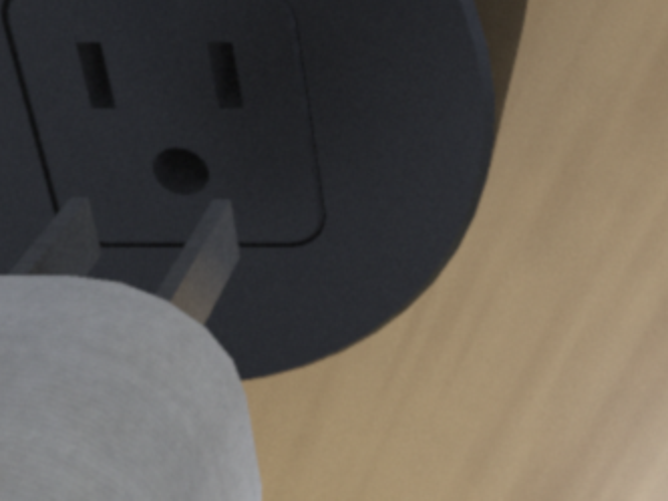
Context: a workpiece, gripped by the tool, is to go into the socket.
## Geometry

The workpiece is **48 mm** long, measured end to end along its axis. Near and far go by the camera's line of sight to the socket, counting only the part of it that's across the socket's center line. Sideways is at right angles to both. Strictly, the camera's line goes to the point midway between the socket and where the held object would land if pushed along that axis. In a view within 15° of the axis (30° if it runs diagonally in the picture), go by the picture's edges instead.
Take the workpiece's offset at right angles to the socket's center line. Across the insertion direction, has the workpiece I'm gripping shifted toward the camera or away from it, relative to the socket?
It has shifted away from the camera.

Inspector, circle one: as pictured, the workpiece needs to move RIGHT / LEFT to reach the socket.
Left
